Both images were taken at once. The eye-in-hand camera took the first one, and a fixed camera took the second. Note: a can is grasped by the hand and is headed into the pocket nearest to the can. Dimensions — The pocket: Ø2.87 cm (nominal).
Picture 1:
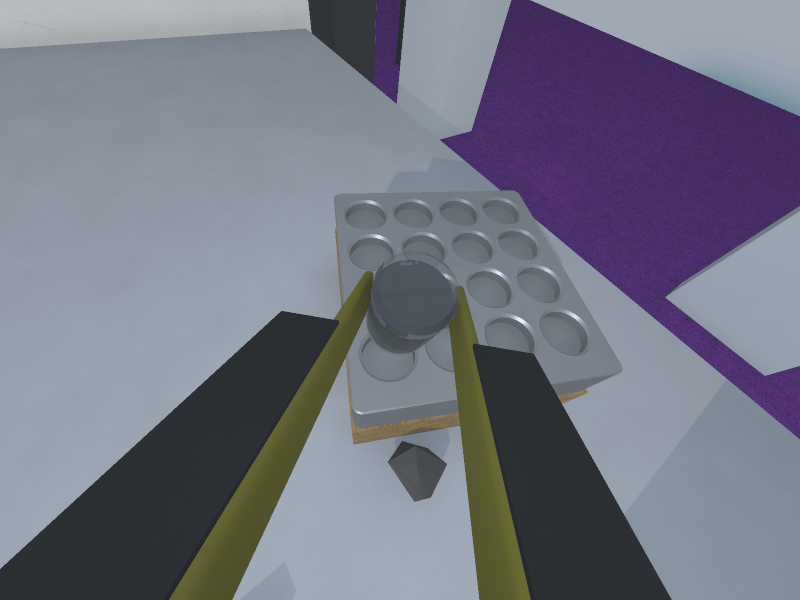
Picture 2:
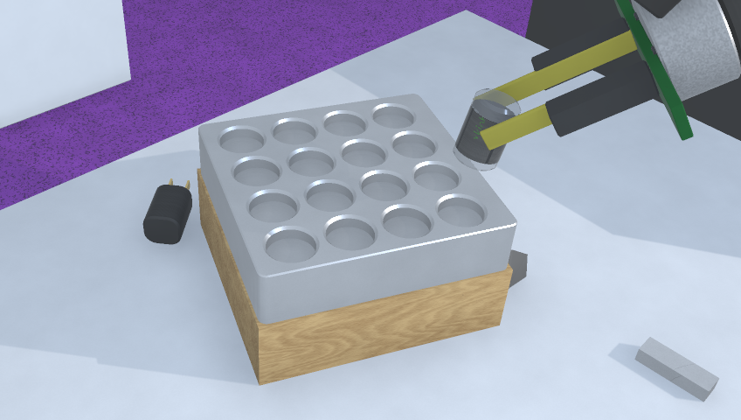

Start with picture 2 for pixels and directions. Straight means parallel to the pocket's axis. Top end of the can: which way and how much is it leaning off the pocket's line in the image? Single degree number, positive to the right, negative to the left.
11.5°

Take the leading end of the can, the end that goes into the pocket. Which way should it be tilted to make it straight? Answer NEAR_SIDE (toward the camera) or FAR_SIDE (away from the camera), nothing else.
FAR_SIDE

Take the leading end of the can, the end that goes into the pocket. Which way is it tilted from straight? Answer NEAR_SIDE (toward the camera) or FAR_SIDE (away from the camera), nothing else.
NEAR_SIDE

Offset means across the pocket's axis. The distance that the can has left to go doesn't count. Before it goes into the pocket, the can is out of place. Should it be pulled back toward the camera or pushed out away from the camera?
Pulled back

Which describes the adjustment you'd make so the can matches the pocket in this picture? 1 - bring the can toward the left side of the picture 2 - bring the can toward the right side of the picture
1
